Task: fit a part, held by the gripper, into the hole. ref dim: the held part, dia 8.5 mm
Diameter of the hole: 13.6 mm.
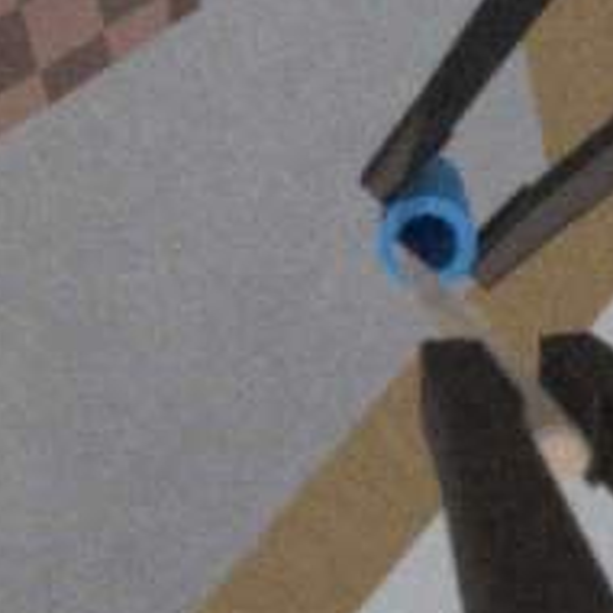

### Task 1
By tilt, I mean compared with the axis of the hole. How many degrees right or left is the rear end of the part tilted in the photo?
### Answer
11° right.
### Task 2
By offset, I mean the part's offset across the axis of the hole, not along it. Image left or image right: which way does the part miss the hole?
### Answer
Image left
